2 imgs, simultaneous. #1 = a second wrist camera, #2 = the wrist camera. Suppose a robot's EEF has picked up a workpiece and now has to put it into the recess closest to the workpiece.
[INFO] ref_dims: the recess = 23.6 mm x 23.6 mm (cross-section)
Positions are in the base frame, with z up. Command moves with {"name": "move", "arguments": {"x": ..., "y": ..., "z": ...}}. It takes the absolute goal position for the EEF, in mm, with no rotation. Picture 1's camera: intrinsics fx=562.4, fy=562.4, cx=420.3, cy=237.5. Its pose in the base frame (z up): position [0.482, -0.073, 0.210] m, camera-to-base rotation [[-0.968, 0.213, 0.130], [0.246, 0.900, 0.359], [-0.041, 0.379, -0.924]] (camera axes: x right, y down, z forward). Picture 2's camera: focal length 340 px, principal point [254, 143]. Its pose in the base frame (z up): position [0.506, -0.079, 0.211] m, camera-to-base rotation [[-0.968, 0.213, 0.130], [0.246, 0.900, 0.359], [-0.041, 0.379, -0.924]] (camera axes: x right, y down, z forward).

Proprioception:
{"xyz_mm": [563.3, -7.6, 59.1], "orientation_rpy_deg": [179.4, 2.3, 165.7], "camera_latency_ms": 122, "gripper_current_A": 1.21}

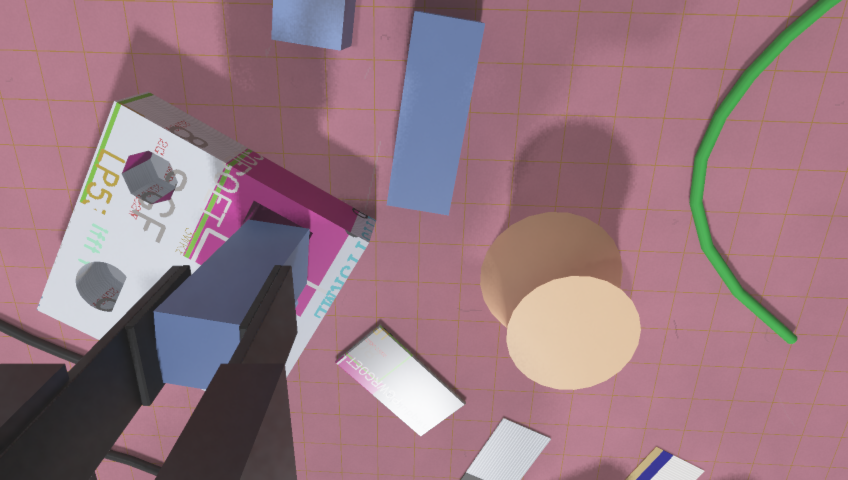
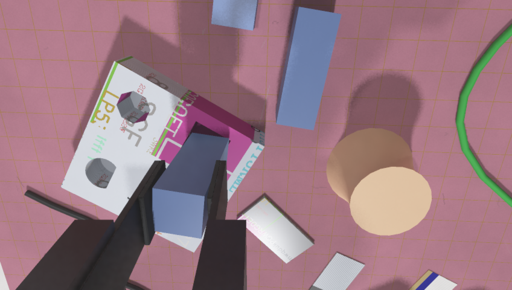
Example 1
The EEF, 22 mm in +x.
{"name": "move", "arguments": {"x": 585.3, "y": -7.6, "z": 59.1}}
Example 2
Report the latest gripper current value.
1.21 A
